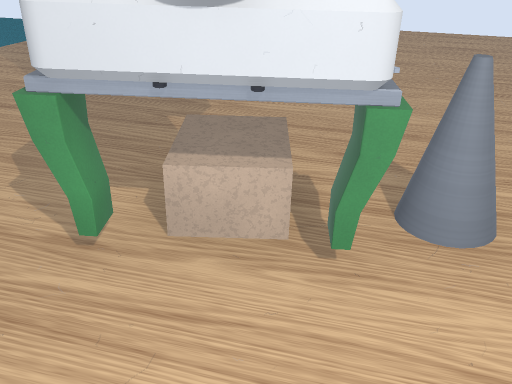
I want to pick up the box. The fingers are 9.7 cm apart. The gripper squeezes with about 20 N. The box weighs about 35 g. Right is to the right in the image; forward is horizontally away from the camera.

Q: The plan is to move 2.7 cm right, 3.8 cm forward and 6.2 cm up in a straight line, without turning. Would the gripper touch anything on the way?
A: No.
